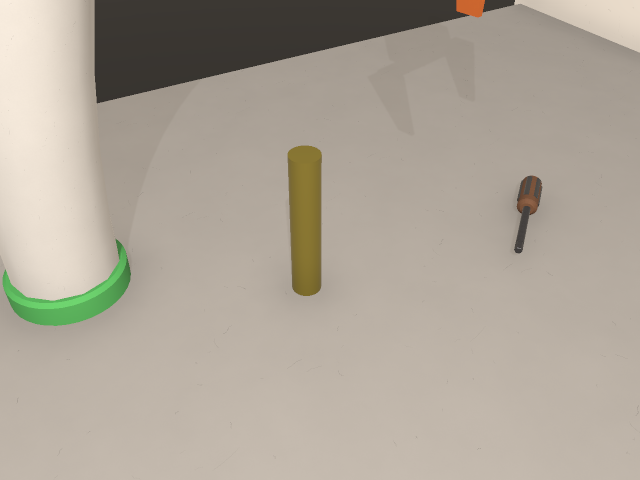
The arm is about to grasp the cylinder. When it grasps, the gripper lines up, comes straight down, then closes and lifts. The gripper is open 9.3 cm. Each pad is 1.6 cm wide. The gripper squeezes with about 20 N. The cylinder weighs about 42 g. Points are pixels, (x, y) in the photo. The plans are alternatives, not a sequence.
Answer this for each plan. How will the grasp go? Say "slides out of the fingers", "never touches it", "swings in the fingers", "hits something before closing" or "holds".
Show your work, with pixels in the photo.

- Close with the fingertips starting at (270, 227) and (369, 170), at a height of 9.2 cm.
Way in: clear.
The fingers overlap it by 2.6 cm from their tips.
They meet a corner or a slope.
That's too steep for friction to hold.
Answer: slides out of the fingers

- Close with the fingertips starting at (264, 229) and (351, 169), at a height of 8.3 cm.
Way in: clear.
The fingers overlap it by 3.5 cm from their tips.
Width at the pads: 2.2 cm
Once gripped, the pads press on it head-on.
Weight: about 42 g
Center of mass: (305, 225), 0.3 cm horizontally from the middle of where it's gripped
The pads can hold that.
Answer: holds

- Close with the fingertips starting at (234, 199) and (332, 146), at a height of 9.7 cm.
Way in: clear.
The fingers overlap it by 2.1 cm from their tips.
They meet a corner or a slope.
That's too steep for friction to hold.
Answer: slides out of the fingers

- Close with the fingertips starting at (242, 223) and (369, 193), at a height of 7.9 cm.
Way in: clear.
The fingers overlap it by 3.9 cm from their tips.
Width at the pads: 2.2 cm
Once gripped, the pads press on it head-on.
Weight: about 42 g
Center of mass: (305, 225), 0.6 cm horizontally from the middle of where it's gripped
The pads can hold that.
Answer: holds

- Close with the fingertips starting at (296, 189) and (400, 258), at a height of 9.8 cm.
Way in: a finger hits the cylinder at (292, 161).
Answer: hits something before closing
